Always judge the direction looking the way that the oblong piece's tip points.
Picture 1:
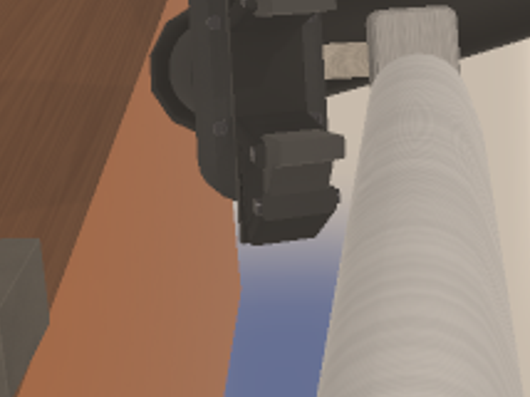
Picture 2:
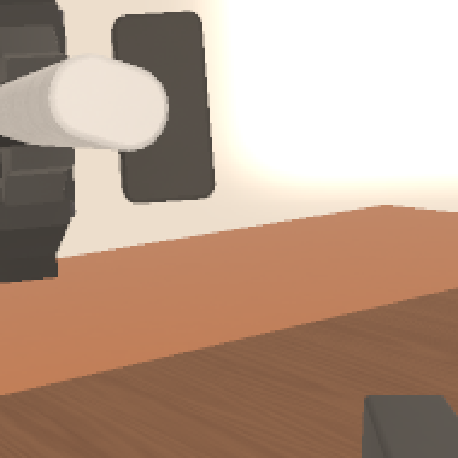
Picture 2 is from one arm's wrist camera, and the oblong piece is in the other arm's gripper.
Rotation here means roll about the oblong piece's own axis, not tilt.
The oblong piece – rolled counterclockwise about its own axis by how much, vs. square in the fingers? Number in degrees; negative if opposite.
21
